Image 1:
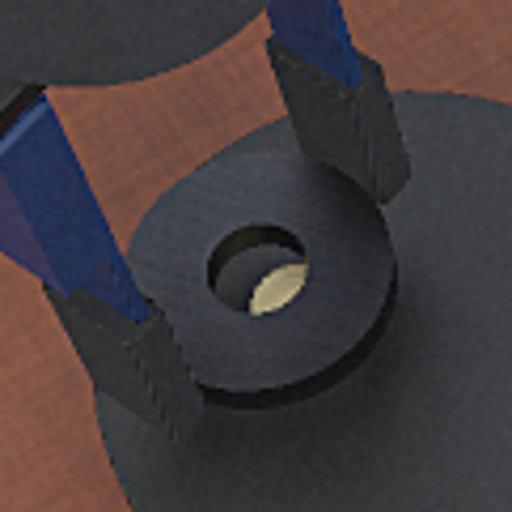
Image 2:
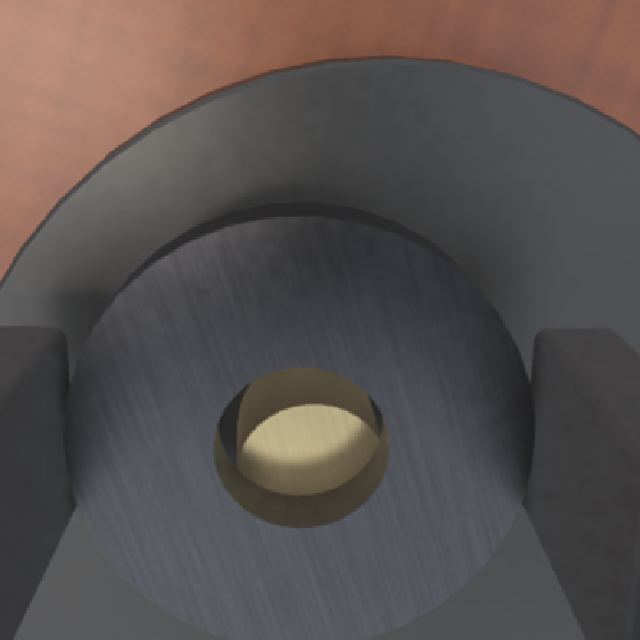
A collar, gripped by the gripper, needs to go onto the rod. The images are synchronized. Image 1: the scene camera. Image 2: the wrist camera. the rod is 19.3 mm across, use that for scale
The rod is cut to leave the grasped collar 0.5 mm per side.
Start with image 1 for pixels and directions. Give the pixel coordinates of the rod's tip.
(298, 305)
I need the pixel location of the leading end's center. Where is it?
(264, 289)
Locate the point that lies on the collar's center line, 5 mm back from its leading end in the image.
(260, 276)
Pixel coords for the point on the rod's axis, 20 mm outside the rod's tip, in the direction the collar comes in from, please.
(284, 254)
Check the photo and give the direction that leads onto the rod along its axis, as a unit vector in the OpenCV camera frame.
[0.02, 0.52, 0.85]
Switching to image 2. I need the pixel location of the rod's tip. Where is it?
(312, 475)
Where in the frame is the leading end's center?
(300, 421)
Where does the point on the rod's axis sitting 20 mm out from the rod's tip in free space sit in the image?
(322, 556)
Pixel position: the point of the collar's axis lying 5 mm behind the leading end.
(301, 437)
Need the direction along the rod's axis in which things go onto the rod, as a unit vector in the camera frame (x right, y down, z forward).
[-0.06, -0.35, 0.93]
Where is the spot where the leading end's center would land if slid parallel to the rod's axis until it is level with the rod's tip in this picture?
(300, 418)
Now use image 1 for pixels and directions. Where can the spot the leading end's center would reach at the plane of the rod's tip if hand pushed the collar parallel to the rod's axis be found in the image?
(264, 291)
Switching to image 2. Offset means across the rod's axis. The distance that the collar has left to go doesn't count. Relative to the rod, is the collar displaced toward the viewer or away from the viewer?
Toward the viewer
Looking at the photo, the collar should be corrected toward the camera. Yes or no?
No
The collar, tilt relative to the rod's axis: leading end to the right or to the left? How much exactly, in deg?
right, 1.3°
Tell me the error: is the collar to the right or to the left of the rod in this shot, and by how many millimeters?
To the left, 0.7 millimeters
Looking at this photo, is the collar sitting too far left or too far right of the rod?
It's sitting too far left.
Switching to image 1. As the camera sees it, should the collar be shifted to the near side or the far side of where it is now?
the near side
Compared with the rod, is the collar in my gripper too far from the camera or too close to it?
It's too far from the camera.
